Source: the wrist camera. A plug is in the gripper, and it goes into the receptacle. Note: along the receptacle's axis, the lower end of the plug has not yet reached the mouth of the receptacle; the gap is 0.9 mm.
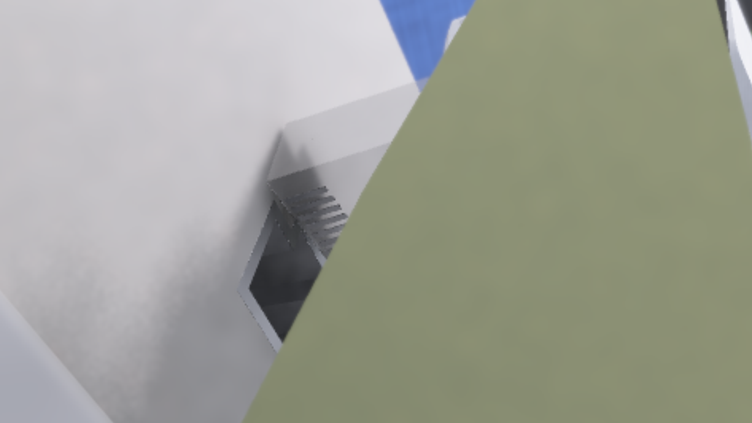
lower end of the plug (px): [312, 203]
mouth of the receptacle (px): [294, 308]
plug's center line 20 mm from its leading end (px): [545, 131]
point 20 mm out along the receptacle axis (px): [549, 266]
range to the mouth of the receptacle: 9.4 cm
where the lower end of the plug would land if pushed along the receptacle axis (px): [301, 205]
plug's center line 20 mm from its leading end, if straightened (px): [555, 160]
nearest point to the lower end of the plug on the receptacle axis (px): [306, 306]

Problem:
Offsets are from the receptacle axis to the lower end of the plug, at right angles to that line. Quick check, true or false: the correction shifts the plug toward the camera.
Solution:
True

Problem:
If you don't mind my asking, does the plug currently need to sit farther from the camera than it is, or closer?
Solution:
closer

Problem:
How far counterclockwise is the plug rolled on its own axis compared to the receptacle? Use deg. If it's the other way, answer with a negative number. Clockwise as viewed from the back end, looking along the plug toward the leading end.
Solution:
+2

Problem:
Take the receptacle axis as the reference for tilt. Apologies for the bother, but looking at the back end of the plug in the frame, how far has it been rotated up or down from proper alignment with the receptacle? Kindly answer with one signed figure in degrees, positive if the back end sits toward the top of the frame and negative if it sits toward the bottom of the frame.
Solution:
+6°

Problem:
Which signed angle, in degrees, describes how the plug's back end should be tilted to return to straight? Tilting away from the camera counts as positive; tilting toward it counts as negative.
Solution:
+4°
